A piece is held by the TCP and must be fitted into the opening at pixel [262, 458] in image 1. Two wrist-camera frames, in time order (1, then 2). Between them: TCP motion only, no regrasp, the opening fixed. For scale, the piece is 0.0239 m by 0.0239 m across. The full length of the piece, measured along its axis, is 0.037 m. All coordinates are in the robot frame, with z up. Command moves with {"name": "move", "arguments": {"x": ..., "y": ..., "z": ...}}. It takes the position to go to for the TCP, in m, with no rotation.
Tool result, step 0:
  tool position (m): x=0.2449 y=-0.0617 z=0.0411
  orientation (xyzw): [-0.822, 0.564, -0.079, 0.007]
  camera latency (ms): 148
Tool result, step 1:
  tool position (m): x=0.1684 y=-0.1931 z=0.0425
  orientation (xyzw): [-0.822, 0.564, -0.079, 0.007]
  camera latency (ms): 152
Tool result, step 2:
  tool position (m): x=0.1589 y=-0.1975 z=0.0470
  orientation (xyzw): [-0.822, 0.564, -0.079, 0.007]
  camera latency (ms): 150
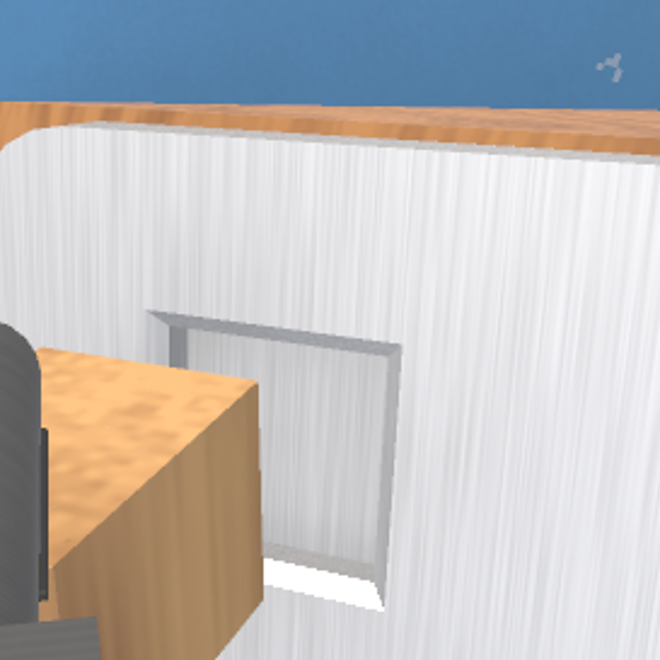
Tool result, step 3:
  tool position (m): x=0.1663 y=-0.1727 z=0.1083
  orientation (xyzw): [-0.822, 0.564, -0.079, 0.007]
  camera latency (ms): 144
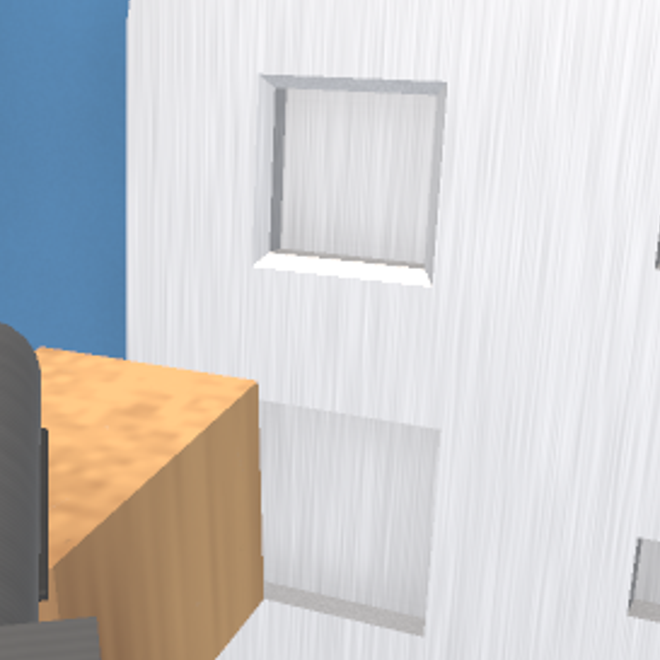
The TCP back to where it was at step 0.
{"name": "move", "arguments": {"x": 0.2449, "y": -0.0617, "z": 0.0411}}
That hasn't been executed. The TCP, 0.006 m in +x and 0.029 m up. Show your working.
Now at x=0.1663 y=-0.1727 z=0.1083
Move by x=0.0060 y=0.0000 z=0.0290
x: 0.1663 + 0.0060 = 0.1723
y: -0.1727 + 0.0000 = -0.1727
z: 0.1083 + 0.0290 = 0.1373
So: {"name": "move", "arguments": {"x": 0.1723, "y": -0.1727, "z": 0.1373}}
